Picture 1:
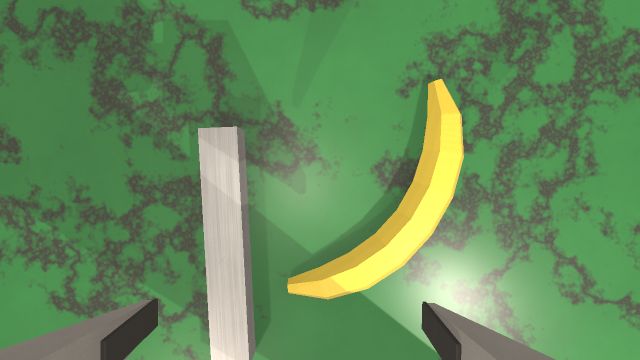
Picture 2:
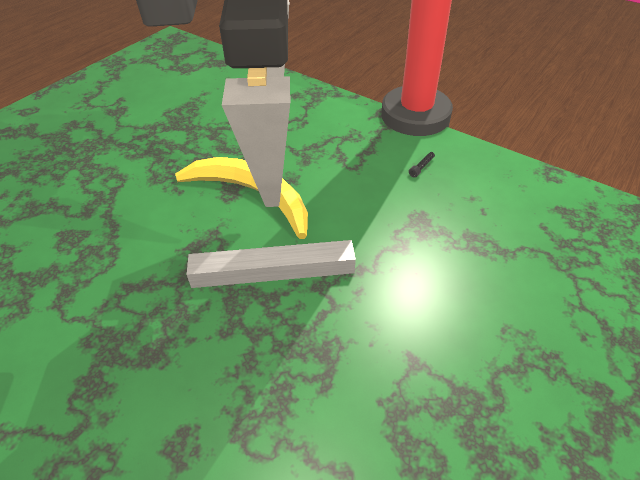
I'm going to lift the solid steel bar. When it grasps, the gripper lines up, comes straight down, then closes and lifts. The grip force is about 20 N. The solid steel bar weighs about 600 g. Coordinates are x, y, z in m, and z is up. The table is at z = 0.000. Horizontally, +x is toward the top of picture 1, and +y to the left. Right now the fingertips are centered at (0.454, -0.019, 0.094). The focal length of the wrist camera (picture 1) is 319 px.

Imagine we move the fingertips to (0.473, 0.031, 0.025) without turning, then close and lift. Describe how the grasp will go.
The fingers miss it, and close on air.

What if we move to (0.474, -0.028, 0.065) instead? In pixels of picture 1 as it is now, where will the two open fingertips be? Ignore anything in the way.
(204, 246) and (420, 249)

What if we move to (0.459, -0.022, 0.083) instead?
(176, 291) and (419, 294)

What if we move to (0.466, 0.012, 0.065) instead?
(122, 263) and (339, 265)

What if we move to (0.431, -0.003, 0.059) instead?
(160, 327) and (368, 329)

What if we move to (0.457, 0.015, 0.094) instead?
(71, 307) and (336, 310)

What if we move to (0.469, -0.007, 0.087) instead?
(136, 271) and (388, 274)
